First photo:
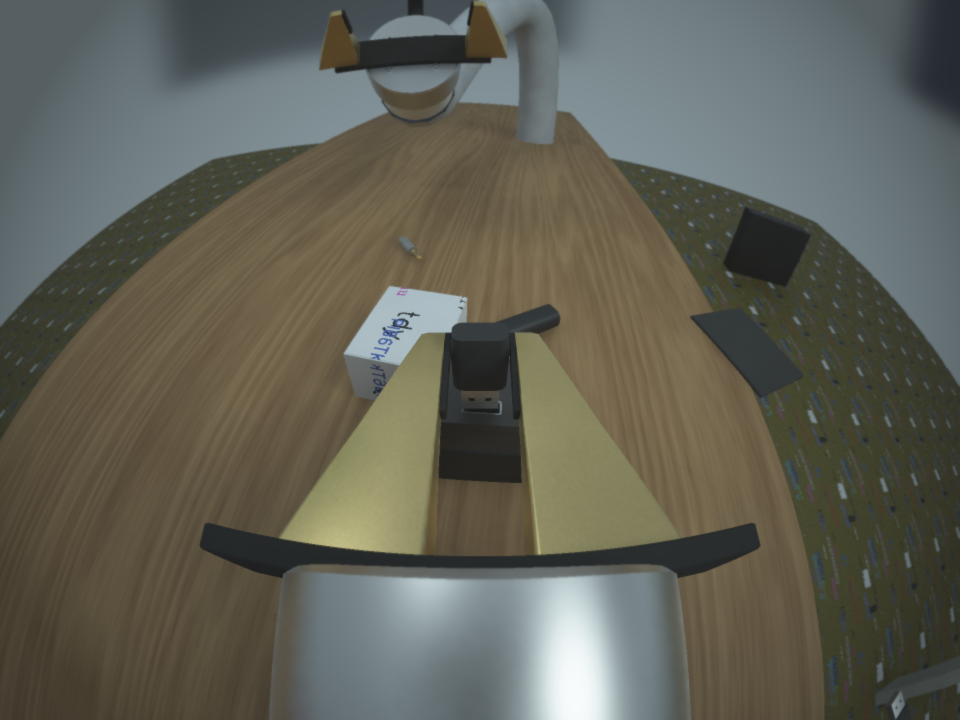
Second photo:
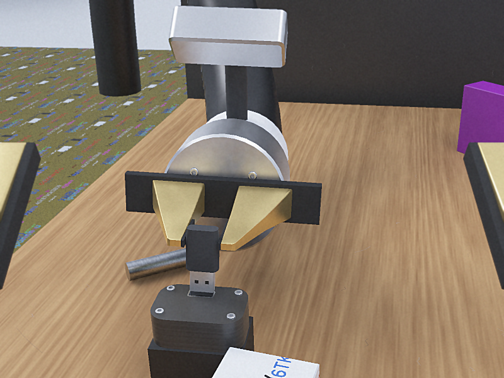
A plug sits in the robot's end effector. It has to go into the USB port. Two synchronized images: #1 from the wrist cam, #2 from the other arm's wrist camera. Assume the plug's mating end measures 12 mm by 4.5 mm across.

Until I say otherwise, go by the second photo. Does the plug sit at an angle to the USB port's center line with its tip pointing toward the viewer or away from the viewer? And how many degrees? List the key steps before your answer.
Tip at (202, 290)
30 mm back along its center line: (202, 235)
If it were straight, that would be at (198, 237)
The difference has a component of 1.9 px away from the viewer
At about 0.97 px/mm, that's 1.9 / 0.97 = 2.0 mm
Its top leans asin(2.0 / 30) = 4° that way, so its tip points toward the viewer
So: toward, 4 degrees
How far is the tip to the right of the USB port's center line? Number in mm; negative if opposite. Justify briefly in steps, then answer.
Tip at (202, 290), USB port at (201, 293)
Gap along the axis ≈ 2.1 mm
Pushed straight in, it lands at (202, 293)
Its miss has a component of 1.5 px to the right
Scale that way ≈ 1.99 px/mm
Offset = 1.5 / 1.99 = 0.8 mm
So: 0.8
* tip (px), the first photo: (479, 403)
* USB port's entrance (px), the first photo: (481, 406)
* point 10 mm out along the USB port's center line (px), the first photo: (483, 387)
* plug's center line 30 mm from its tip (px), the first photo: (479, 342)
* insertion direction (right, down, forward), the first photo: [-0.05, 0.71, 0.71]
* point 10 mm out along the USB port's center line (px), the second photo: (200, 276)
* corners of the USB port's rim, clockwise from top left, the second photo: (190, 290), (214, 291), (212, 297), (188, 295)
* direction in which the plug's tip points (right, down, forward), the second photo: [-0.03, 0.94, 0.34]
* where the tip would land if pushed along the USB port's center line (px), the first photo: (479, 407)
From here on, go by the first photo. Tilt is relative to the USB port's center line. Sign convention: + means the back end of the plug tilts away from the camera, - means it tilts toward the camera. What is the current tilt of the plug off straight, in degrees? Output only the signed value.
-5
